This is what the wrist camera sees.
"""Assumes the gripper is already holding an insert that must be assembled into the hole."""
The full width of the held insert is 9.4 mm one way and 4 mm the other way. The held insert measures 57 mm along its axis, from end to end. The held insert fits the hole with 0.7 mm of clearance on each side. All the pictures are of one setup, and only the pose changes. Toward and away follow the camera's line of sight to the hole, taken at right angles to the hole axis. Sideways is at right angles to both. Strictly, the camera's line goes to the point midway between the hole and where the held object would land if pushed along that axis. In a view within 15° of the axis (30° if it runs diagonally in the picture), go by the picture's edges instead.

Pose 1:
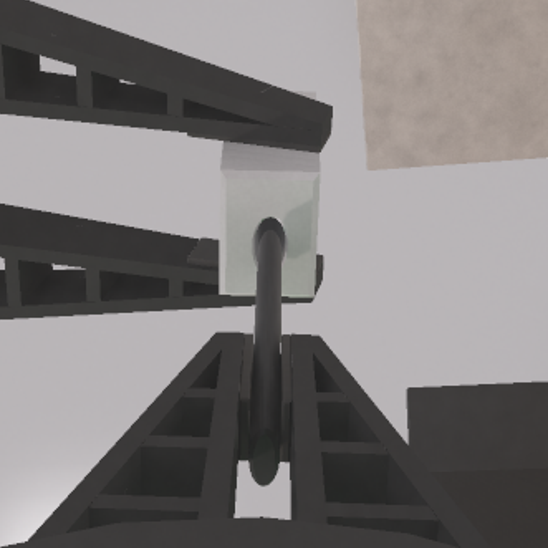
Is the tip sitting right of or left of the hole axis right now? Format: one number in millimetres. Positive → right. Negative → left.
0

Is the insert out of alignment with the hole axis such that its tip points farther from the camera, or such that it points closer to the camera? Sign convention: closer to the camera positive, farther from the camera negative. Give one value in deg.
0

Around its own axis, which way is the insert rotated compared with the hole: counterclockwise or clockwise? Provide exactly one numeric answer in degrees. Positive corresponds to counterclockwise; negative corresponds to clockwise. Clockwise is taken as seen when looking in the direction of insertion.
0
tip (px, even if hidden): (269, 253)

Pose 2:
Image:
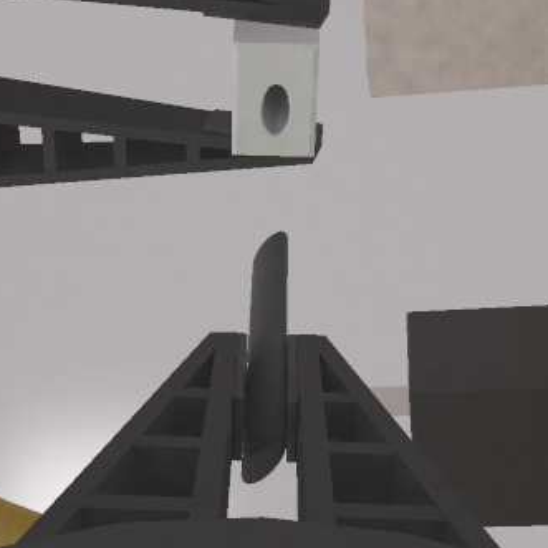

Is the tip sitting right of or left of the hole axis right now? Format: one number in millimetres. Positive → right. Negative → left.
0

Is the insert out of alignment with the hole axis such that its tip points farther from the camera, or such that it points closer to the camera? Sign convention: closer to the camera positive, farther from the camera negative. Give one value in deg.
-3

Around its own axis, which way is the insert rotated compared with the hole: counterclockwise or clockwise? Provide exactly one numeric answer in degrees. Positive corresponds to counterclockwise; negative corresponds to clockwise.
-29
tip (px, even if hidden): (270, 251)

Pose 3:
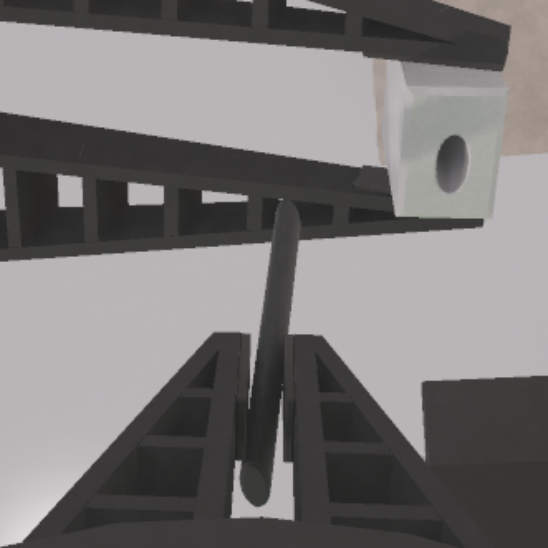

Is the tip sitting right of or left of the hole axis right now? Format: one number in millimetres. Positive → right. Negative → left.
-28

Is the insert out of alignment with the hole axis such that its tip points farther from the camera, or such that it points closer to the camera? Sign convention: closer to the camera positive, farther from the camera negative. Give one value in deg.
+11

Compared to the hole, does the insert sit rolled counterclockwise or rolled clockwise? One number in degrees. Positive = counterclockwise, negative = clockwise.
+6
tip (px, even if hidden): (288, 219)

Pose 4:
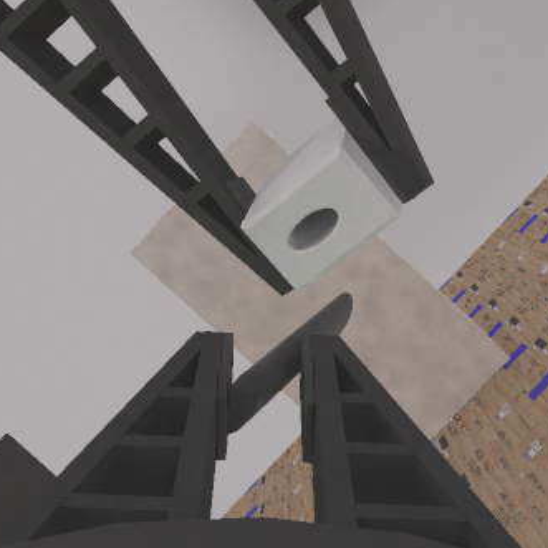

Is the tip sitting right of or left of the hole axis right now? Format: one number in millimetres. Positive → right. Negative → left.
+8

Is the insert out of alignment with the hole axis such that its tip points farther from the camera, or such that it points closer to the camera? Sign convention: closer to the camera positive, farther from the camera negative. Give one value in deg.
-8

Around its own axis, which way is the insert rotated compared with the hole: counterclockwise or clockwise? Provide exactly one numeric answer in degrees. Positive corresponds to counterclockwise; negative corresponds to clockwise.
+26
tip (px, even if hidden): (337, 316)

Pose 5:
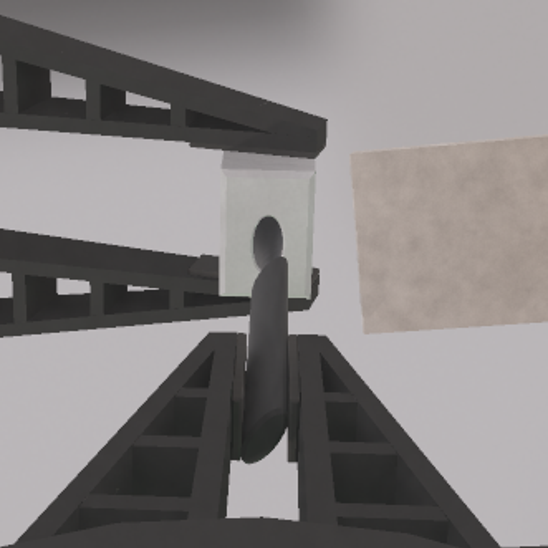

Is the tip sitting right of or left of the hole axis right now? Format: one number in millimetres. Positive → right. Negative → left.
0

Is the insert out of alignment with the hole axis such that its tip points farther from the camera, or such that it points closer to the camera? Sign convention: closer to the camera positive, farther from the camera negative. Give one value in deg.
0

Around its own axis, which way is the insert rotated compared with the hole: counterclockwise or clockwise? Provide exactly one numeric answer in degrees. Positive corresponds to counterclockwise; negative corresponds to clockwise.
-32
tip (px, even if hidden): (269, 277)

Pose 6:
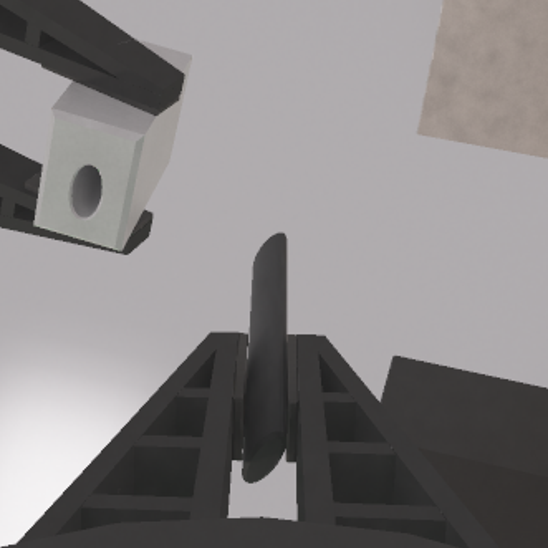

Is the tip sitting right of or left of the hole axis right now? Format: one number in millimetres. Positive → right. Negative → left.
+33

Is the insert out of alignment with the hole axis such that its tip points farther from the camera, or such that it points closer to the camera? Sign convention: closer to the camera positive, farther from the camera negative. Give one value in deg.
-6

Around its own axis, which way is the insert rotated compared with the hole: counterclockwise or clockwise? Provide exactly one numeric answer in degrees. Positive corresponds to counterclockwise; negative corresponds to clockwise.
-15
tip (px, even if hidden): (269, 253)

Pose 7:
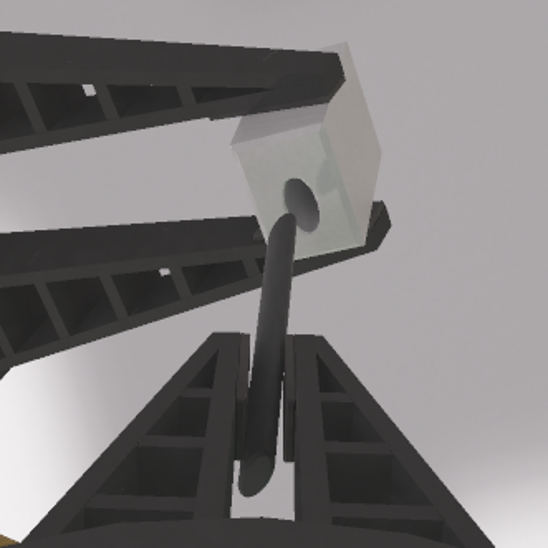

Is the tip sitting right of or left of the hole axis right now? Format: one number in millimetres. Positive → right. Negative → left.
-2

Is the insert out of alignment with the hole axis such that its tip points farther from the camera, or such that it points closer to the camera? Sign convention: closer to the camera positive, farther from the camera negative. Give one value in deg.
+3

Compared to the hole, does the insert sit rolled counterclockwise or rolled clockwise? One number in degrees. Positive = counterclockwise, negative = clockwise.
-38
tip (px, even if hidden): (282, 233)

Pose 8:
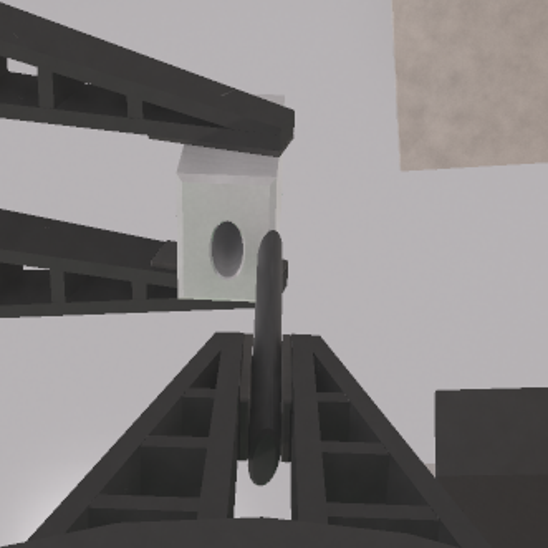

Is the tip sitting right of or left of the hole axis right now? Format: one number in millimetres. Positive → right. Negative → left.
+7

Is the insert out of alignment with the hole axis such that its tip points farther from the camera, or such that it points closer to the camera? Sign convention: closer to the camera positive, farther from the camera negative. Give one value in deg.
0

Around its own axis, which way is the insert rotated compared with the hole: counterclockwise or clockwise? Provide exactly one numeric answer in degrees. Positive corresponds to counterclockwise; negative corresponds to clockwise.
-7
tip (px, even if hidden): (269, 253)
